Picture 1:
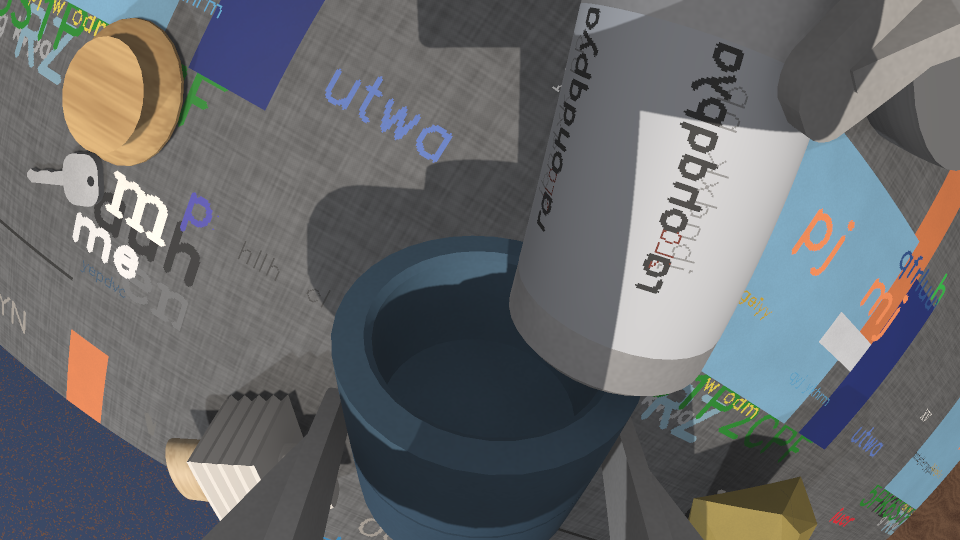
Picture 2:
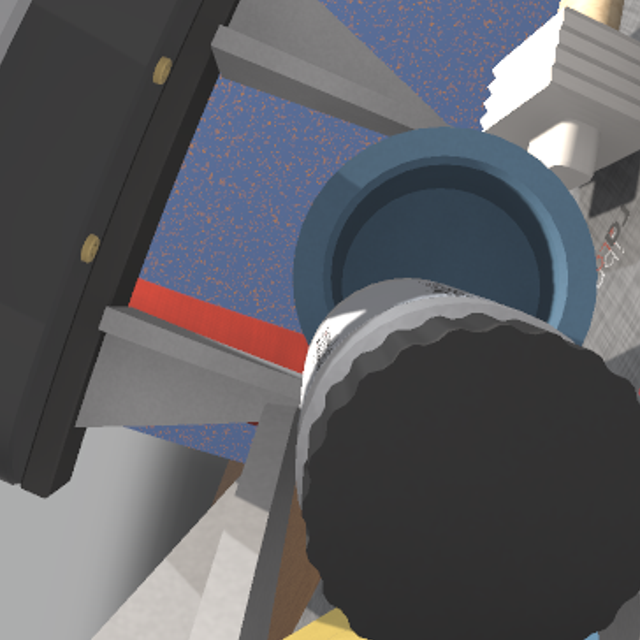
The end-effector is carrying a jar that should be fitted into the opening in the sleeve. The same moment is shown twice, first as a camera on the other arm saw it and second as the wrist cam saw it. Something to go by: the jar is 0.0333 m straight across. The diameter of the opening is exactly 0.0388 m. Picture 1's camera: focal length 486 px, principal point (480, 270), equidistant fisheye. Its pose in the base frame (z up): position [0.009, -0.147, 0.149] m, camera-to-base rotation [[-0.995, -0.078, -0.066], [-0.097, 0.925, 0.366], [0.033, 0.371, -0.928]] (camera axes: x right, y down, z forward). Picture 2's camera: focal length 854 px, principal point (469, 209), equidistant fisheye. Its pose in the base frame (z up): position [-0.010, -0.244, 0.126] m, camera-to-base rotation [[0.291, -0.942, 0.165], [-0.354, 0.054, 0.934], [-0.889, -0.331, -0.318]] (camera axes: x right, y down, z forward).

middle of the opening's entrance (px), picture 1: (492, 329)
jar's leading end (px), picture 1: (606, 330)
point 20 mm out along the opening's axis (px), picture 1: (509, 227)
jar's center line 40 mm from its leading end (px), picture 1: (692, 86)
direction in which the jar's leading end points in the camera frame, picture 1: [-0.18, 0.84, 0.51]
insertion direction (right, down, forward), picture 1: [-0.10, 0.77, 0.63]
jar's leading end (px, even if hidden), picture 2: (406, 379)
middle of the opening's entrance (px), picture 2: (446, 276)
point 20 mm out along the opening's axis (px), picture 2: (451, 265)
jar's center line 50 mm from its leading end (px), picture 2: (455, 454)
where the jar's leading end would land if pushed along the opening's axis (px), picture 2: (406, 378)
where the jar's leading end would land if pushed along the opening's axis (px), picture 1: (602, 341)
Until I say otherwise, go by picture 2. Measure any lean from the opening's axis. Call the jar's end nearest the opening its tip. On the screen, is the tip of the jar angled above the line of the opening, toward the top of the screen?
Yes
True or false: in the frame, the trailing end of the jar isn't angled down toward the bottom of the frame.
False
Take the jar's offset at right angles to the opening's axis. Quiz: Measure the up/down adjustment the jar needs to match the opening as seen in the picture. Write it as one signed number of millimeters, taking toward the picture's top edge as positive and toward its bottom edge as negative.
+17.1 mm
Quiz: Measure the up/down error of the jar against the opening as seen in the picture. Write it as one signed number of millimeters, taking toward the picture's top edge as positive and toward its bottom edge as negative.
-17.1 mm
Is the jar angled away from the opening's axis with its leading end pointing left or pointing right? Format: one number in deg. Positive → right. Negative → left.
-6
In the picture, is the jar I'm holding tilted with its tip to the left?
Yes
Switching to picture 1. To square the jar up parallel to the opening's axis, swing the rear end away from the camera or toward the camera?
toward
